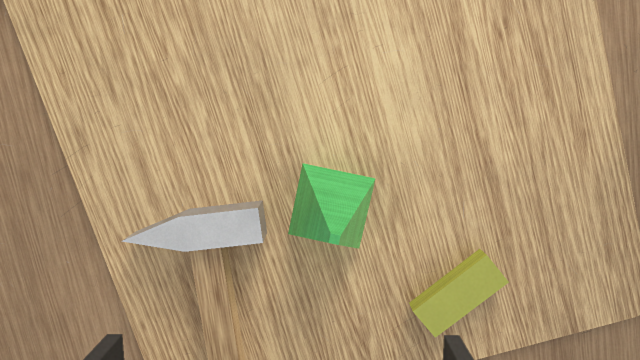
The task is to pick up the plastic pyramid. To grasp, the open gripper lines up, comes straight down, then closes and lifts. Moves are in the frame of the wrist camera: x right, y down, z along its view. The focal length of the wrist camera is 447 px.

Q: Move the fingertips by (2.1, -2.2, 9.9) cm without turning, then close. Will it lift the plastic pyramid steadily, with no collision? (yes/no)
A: yes

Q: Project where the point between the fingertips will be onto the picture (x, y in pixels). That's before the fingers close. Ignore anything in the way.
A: (342, 229)

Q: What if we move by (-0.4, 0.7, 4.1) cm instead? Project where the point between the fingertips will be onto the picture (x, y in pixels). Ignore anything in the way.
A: (283, 326)

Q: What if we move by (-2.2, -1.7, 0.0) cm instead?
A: (201, 288)

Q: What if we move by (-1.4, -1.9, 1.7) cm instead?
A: (242, 268)
